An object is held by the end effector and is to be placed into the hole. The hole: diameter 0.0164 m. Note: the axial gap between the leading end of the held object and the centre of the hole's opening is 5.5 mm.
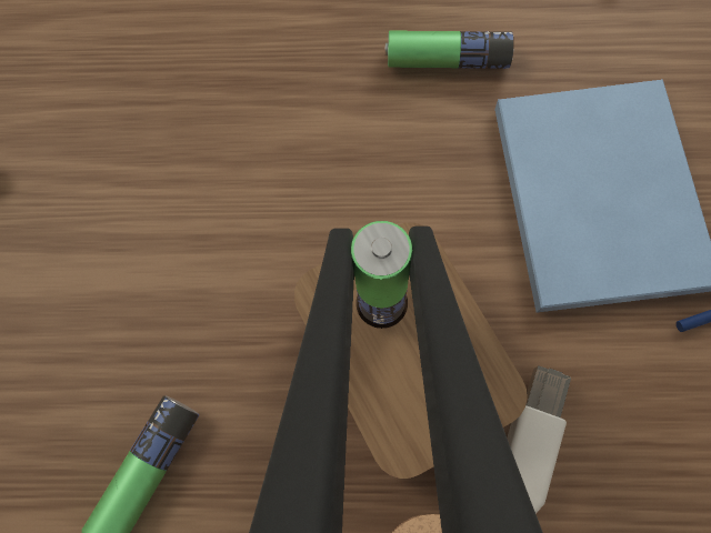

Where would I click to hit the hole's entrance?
(381, 302)

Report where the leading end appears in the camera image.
(382, 301)

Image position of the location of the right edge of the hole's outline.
(407, 302)

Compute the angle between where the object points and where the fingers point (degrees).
42.0

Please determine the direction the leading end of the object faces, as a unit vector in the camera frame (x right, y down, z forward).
[0.04, 0.29, 0.95]

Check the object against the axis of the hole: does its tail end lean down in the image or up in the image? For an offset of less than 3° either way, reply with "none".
none

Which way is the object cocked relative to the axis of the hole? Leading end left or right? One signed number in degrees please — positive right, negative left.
0.2

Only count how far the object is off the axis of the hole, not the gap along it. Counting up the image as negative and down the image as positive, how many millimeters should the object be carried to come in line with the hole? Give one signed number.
-0.8 mm

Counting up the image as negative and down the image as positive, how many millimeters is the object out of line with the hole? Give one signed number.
+0.8 mm
